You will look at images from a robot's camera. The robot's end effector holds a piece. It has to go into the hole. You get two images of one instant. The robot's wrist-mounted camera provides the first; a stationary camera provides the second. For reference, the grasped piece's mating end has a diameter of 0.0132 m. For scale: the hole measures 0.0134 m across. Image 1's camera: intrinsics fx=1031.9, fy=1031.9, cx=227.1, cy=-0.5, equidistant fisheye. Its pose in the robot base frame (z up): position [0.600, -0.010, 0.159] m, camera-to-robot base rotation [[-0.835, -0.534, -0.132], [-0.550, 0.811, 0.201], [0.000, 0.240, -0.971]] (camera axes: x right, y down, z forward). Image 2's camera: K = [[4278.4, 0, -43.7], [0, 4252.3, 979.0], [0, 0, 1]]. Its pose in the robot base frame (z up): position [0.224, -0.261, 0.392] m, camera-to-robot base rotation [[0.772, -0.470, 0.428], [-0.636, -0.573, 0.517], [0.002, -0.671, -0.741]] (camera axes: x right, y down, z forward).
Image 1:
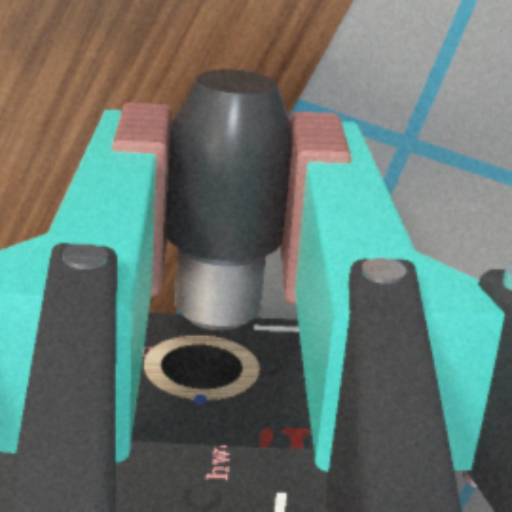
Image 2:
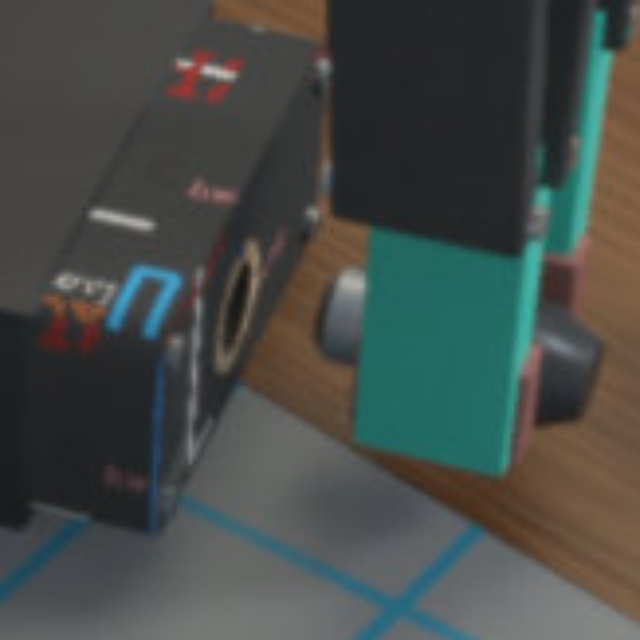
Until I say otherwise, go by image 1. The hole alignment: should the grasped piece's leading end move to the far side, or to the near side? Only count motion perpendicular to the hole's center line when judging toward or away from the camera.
Far side

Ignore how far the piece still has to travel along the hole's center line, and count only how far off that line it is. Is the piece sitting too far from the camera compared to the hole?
No

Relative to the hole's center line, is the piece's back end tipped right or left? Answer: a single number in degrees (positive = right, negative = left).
1

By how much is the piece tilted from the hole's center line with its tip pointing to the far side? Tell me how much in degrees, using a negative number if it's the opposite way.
-1
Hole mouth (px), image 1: [201, 366]
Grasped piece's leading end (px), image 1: [216, 315]
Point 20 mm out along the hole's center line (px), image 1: [207, 260]
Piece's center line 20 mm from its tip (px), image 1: [226, 197]
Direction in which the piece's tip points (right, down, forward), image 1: [-0.08, 0.97, 0.22]
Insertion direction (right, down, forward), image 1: [-0.06, 0.97, 0.24]
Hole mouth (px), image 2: [237, 307]
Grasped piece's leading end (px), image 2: [324, 310]
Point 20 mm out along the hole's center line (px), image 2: [376, 339]
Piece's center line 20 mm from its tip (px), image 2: [464, 347]
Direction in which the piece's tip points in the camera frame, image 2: [-0.93, -0.29, 0.23]
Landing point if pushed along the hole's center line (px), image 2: [234, 289]
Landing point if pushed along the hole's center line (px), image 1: [212, 382]

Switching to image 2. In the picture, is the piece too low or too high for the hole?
It's too high in the picture.
